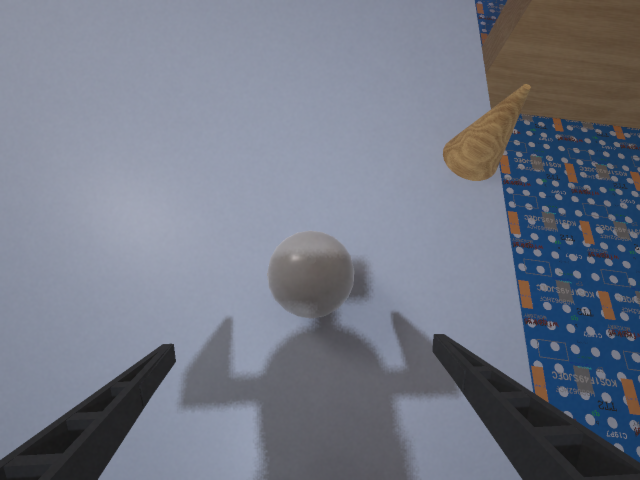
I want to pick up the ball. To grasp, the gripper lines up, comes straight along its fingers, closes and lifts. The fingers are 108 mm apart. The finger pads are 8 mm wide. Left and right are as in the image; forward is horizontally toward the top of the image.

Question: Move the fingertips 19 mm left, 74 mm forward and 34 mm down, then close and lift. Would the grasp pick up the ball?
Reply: No

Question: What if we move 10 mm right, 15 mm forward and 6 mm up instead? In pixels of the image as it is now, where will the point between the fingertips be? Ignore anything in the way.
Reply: [331, 309]

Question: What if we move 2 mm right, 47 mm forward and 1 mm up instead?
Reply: [313, 242]

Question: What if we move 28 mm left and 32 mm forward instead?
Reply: [246, 272]
